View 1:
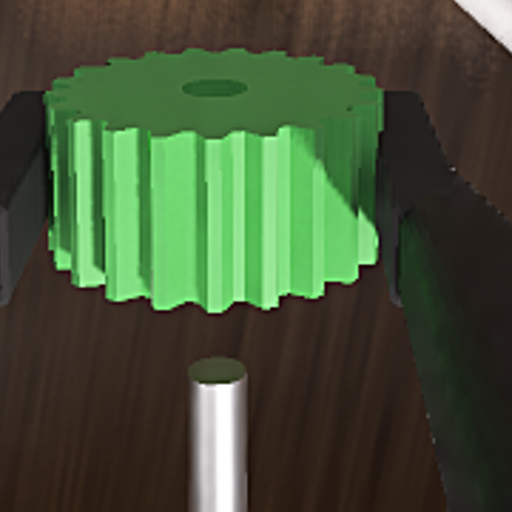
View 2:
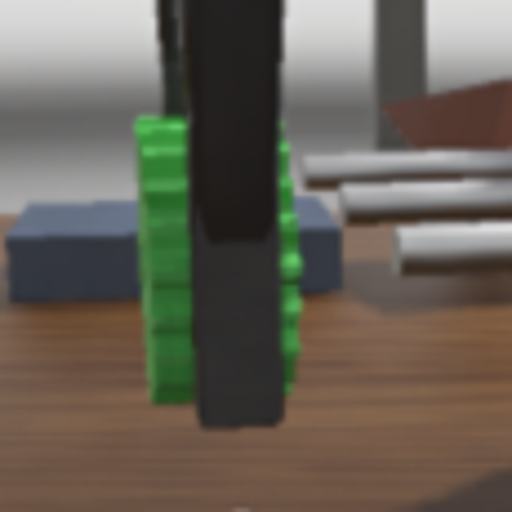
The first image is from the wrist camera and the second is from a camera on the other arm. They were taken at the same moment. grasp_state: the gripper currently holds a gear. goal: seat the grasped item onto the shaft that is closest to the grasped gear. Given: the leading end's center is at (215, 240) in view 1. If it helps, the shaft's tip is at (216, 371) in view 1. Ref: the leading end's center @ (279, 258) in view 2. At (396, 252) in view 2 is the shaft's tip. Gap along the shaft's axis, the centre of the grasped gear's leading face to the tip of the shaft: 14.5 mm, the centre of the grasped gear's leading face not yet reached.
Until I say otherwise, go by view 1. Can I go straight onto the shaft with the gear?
Yes. It's lined up and straight, so slide it straight on.
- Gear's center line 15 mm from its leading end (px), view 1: (214, 100)
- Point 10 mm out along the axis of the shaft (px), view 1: (216, 281)
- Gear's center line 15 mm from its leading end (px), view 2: (155, 263)
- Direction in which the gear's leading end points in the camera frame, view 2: [0.98, -0.06, 0.18]
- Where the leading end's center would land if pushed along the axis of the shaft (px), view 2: (396, 253)
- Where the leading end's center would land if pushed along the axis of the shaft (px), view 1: (216, 370)
